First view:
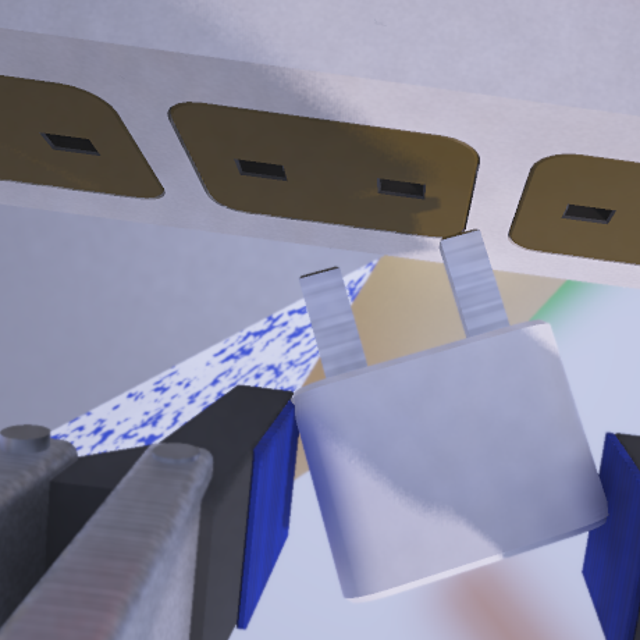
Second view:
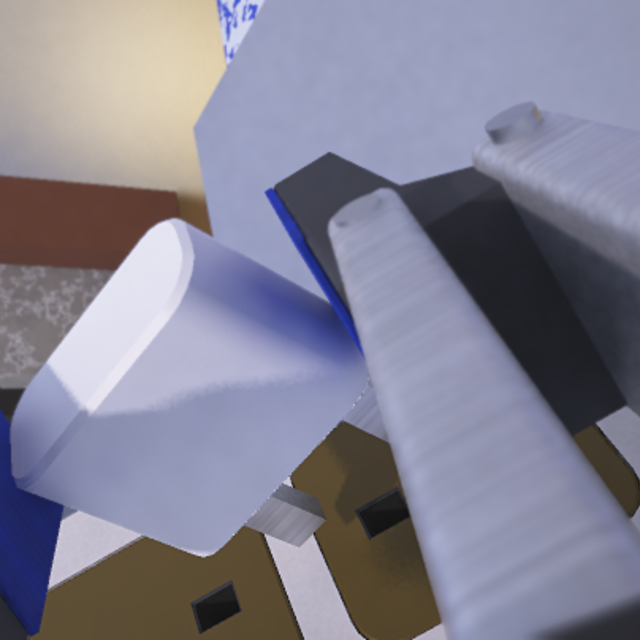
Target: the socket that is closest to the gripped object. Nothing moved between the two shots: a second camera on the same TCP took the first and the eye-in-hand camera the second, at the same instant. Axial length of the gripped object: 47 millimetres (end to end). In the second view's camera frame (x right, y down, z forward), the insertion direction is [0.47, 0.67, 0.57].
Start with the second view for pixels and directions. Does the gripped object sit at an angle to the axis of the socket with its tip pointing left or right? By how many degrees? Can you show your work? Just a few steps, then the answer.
Tip at (358, 474)
30 mm back along its center line: (195, 399)
If it were straight, that would be at (275, 360)
The difference has a component of 91.4 px left
At about 7.75 px/mm, that's 91.4 / 7.75 = 11.8 mm
Its back end leans asin(11.8 / 30) = 23° that way, so its tip points right
=> right, 23 degrees
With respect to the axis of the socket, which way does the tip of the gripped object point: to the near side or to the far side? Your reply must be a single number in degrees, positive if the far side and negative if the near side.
-9
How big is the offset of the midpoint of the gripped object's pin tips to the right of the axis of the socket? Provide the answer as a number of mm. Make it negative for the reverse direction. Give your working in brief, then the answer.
Tip at (358, 474), socket at (447, 476)
Gap along the axis ≈ 10.9 mm
Pushed straight in, it lands at (384, 509)
Its miss has a component of 70.4 px left
Scale that way ≈ 6.64 px/mm
Offset = 70.4 / 6.64 = 10.6 mm
=> -10.6
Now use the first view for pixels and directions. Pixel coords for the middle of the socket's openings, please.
(331, 179)
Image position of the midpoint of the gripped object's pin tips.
(389, 254)
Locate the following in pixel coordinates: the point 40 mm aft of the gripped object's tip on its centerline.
(465, 511)
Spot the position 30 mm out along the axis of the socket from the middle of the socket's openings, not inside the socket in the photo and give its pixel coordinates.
(298, 364)
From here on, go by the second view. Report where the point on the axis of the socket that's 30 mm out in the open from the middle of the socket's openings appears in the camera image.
(379, 367)
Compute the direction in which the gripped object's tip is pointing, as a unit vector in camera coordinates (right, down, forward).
[0.80, 0.46, 0.38]
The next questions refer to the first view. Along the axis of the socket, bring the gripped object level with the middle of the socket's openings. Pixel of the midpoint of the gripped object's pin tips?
(399, 190)
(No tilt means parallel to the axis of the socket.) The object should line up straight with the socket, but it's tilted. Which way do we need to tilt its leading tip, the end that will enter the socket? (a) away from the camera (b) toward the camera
a
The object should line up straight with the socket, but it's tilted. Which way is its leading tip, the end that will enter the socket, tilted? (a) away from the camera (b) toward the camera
b
